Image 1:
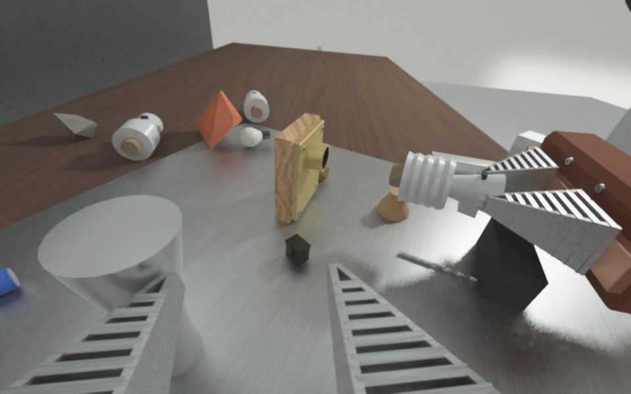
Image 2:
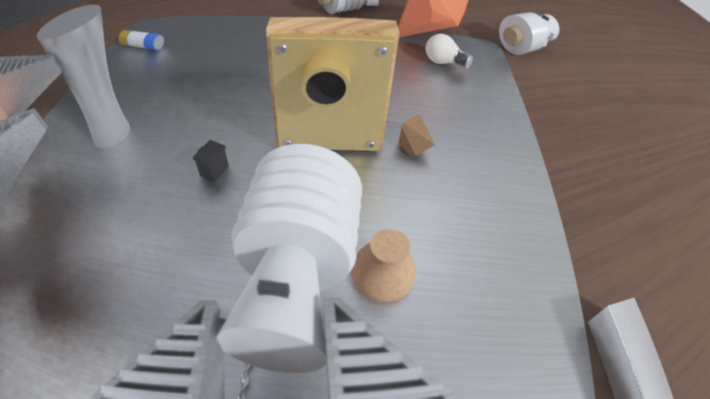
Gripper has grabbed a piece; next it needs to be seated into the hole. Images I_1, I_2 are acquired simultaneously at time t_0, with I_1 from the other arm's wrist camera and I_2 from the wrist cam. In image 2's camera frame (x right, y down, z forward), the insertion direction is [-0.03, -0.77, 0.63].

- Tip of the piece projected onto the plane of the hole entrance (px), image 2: [316, 85]
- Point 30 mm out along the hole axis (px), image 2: [324, 129]
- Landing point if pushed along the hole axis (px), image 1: [324, 158]

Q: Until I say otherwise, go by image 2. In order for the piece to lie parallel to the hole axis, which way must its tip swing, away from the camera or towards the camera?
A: Towards

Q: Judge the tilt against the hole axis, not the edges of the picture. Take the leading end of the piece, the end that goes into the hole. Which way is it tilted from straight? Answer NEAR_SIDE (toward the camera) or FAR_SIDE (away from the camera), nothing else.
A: FAR_SIDE
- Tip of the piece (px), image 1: [391, 174]
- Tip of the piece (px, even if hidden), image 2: [311, 170]
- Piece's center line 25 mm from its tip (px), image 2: [299, 220]

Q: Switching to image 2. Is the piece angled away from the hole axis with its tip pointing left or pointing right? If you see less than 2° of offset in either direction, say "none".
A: Right

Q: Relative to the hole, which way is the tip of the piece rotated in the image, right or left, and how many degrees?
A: Right, 6.9 degrees
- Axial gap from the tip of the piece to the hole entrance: 5.47 cm
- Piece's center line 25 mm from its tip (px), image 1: [425, 180]
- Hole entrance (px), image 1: [325, 158]
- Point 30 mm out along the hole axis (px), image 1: [360, 166]
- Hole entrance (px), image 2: [325, 88]

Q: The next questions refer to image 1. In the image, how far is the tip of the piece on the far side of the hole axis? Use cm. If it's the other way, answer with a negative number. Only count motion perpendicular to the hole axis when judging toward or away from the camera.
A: -0.44

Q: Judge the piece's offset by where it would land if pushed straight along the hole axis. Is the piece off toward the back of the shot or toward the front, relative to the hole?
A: Toward the front
